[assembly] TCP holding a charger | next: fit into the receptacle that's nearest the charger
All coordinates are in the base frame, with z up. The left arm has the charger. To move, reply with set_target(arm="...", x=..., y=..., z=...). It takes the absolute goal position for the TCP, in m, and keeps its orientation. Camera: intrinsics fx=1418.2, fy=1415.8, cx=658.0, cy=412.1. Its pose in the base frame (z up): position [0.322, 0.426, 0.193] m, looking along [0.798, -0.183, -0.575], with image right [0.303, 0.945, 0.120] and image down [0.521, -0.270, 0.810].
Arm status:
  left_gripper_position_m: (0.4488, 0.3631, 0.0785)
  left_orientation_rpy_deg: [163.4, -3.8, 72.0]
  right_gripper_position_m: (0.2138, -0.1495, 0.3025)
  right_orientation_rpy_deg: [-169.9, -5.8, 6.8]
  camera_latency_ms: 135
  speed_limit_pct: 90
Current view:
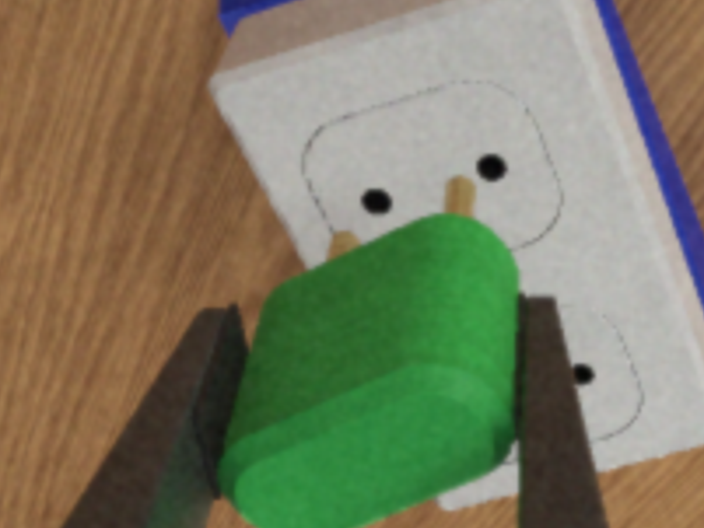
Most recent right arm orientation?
[-169.9, -5.8, 6.8]
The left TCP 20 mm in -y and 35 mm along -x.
set_target(arm="left", x=0.4138, y=0.3431, z=0.0785)
